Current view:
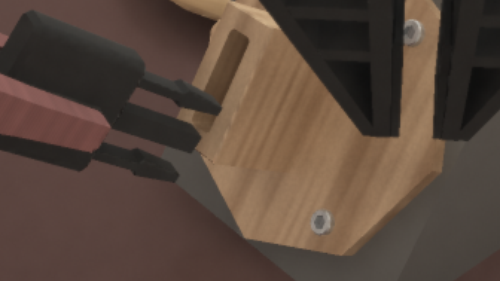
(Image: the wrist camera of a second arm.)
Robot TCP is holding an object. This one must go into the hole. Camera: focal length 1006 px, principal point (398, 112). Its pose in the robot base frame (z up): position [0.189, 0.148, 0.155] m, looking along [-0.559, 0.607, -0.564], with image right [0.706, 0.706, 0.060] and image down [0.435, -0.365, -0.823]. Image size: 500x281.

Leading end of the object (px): (193, 139)
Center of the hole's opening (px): (220, 81)
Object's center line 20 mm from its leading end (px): (107, 111)
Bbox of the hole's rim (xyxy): [190, 27, 250, 134]
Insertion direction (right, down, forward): [0.57, 0.13, 0.81]
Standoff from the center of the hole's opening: 4.0 mm
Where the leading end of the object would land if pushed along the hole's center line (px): (208, 141)
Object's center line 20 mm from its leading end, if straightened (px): (112, 127)
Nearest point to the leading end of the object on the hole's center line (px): (205, 77)

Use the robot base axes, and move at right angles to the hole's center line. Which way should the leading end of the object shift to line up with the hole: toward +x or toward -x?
-x

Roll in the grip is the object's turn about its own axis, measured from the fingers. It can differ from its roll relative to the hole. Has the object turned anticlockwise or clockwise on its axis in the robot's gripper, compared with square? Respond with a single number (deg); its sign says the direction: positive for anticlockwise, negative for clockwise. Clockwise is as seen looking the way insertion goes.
1

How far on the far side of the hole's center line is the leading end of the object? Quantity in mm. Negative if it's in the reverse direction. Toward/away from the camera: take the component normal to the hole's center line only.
0.2

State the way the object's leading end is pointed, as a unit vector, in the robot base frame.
[0.16, 0.78, -0.60]

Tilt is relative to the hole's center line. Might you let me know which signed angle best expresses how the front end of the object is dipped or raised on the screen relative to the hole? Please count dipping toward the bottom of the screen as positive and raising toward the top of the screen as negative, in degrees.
+8°

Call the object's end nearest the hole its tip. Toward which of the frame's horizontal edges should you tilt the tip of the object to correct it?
Toward the top edge

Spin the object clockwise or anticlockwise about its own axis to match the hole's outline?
Anticlockwise

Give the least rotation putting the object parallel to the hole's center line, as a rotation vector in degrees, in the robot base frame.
[5, 5, 8]

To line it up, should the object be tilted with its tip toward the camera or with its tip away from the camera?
Tilt it 7° with its tip away from the camera.

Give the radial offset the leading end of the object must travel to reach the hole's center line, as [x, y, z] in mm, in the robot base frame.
[-3.7, 6.3, 10.0]
